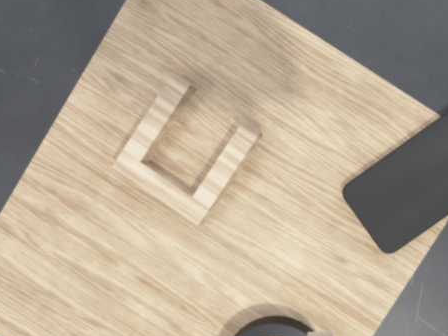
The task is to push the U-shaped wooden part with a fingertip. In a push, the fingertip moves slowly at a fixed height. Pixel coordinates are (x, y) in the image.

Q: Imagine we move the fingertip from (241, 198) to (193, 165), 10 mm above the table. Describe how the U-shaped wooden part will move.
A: It slides along with almost no turn.
